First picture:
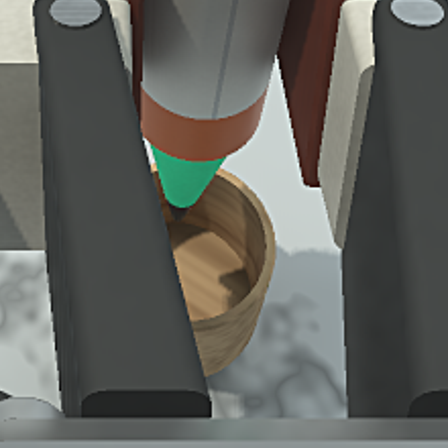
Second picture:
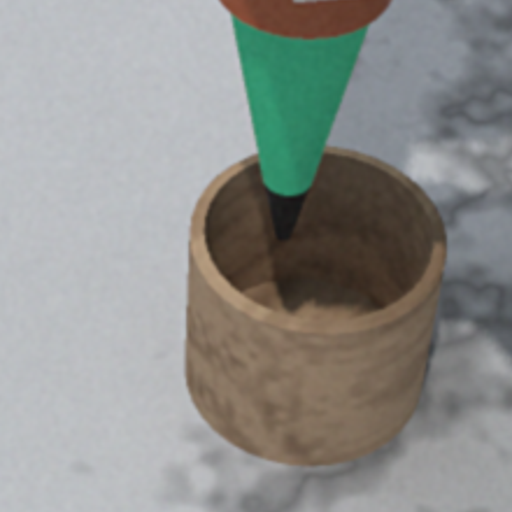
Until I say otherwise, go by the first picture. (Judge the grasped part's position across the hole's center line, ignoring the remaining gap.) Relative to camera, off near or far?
Far
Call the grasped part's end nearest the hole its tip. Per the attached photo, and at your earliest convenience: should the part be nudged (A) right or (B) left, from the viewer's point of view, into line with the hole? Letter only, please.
A
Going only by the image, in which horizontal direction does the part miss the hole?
Leftward
